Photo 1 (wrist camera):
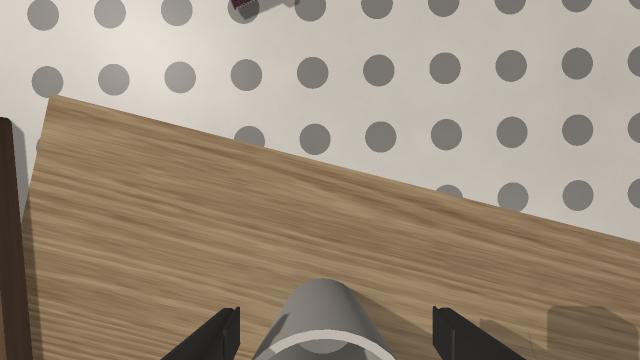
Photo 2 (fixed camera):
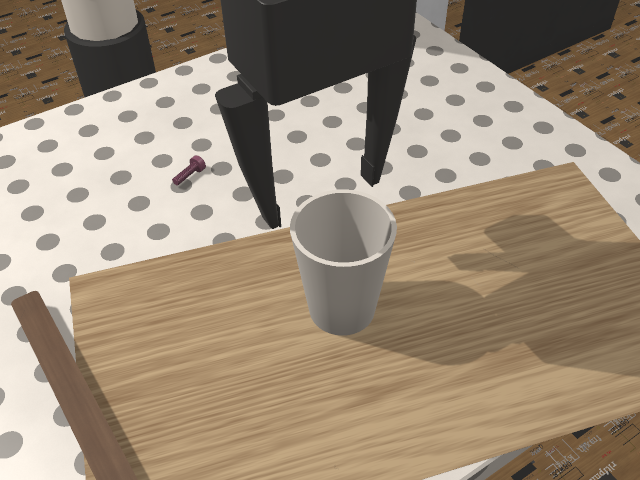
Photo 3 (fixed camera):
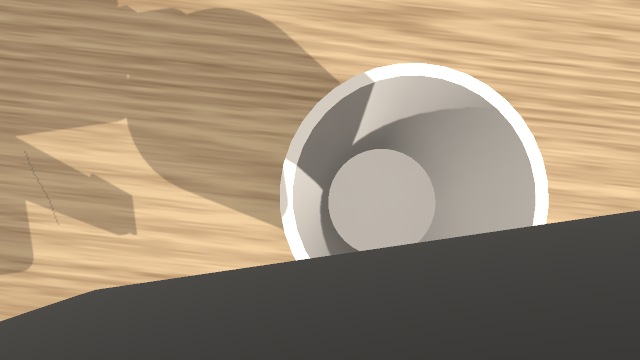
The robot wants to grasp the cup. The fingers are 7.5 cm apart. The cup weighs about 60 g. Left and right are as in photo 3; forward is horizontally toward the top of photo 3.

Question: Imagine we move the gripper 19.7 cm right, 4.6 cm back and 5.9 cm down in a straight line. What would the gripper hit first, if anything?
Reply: Nothing
